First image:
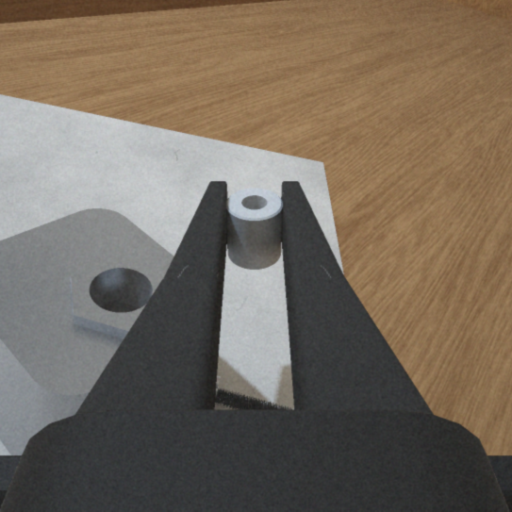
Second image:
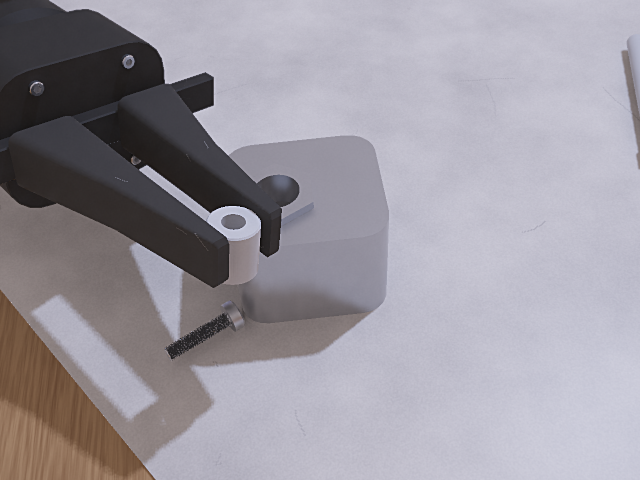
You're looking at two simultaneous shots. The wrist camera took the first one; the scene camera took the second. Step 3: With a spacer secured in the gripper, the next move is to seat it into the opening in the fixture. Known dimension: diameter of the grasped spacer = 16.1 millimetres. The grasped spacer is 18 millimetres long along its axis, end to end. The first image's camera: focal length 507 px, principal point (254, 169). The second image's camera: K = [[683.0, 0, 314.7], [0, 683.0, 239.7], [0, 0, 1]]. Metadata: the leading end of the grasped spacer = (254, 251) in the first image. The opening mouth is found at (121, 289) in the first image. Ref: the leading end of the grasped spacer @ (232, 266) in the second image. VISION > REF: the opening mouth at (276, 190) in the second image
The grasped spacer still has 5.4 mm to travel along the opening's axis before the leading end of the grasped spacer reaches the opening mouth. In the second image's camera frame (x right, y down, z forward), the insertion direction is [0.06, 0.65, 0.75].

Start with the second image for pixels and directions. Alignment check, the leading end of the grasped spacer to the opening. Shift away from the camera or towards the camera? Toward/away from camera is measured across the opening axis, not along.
away

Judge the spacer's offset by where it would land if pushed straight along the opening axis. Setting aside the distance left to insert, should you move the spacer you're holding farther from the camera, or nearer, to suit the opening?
Farther

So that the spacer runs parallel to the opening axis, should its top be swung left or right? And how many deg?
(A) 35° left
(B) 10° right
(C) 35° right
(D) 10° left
D

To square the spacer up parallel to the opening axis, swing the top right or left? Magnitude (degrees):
left, 10°
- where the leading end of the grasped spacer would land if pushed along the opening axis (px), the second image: (234, 277)

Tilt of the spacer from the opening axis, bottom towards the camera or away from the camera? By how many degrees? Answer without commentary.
towards, 7°

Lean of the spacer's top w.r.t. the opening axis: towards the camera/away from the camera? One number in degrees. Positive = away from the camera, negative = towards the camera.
7
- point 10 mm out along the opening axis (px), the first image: (124, 260)
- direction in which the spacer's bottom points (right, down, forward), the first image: [0.00, 0.86, 0.51]
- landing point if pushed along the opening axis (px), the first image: (250, 265)

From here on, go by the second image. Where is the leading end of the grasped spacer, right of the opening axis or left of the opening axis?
left
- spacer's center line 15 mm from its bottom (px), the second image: (233, 229)
